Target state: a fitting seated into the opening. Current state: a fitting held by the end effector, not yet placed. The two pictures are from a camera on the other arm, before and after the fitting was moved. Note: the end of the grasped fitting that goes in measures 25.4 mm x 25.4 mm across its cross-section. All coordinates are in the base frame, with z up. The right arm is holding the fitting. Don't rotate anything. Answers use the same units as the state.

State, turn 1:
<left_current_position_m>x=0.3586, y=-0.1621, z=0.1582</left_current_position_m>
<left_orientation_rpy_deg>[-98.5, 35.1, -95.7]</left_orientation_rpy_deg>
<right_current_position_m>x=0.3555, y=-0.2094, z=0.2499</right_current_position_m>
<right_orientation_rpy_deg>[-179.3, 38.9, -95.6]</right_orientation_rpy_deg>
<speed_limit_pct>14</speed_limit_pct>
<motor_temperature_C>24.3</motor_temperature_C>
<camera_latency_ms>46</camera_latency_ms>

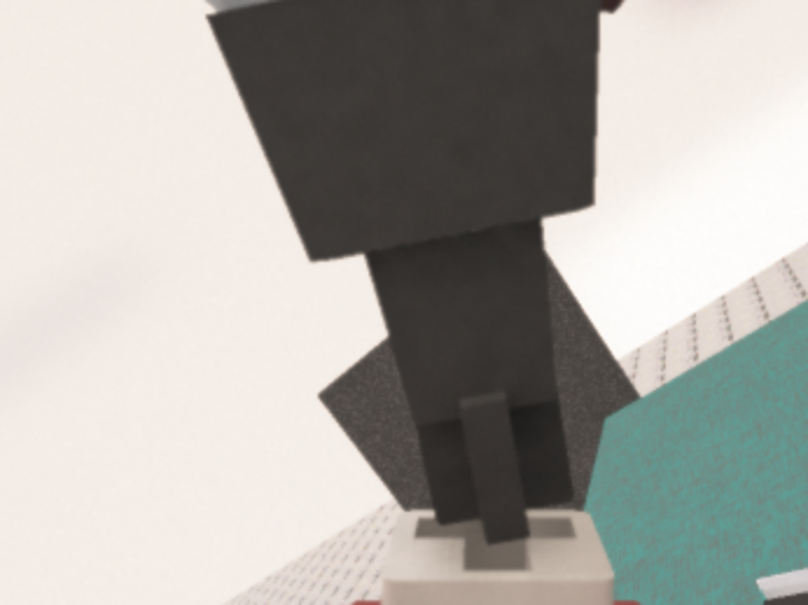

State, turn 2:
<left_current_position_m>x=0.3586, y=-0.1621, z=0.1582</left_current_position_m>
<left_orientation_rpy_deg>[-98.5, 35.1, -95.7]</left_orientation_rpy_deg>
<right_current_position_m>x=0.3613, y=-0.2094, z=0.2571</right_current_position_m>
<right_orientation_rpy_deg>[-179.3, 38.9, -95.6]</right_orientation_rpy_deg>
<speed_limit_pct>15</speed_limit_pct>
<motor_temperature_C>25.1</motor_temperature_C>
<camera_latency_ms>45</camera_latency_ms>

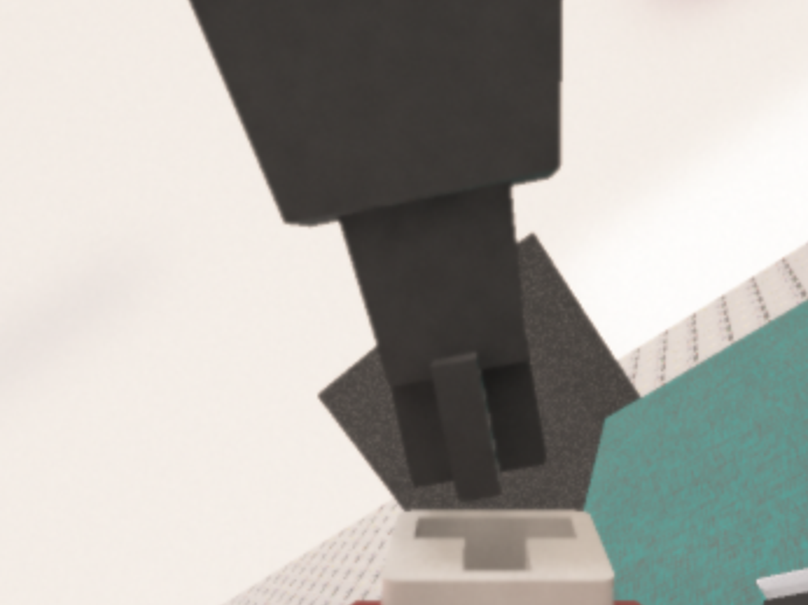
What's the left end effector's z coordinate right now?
0.1582 m
